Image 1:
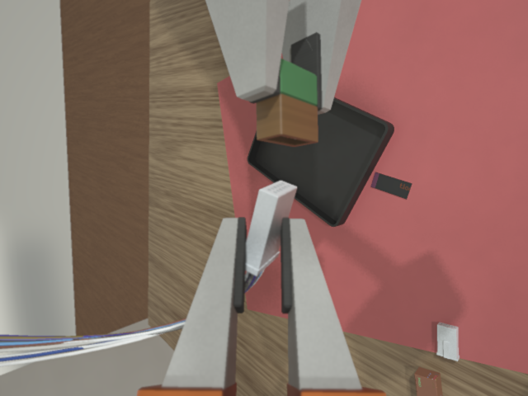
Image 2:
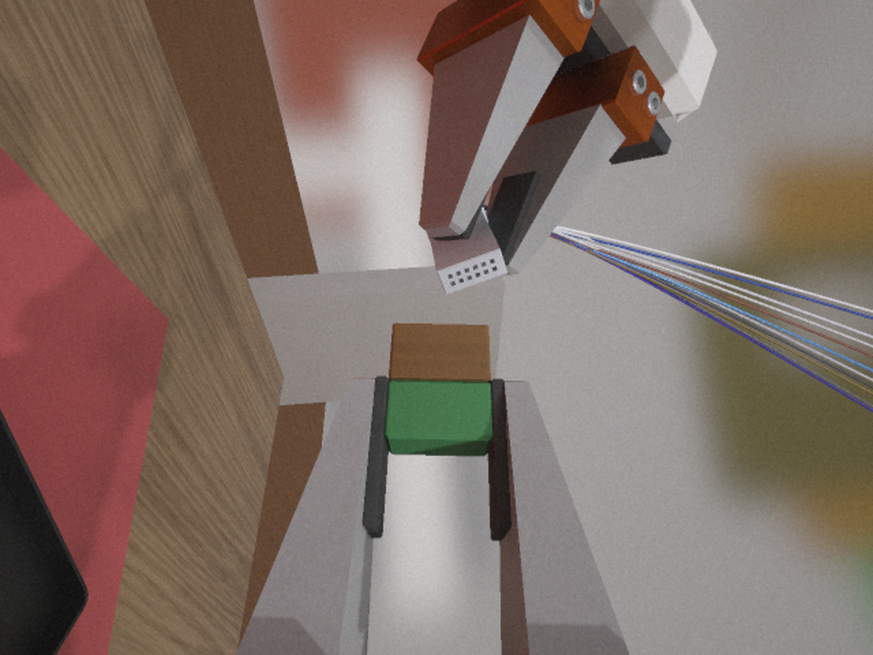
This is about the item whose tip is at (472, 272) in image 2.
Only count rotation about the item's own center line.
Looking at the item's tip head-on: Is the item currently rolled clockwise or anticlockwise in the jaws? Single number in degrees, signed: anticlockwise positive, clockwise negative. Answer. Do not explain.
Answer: -28
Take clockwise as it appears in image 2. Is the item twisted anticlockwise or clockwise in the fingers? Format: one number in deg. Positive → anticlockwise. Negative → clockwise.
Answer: -28
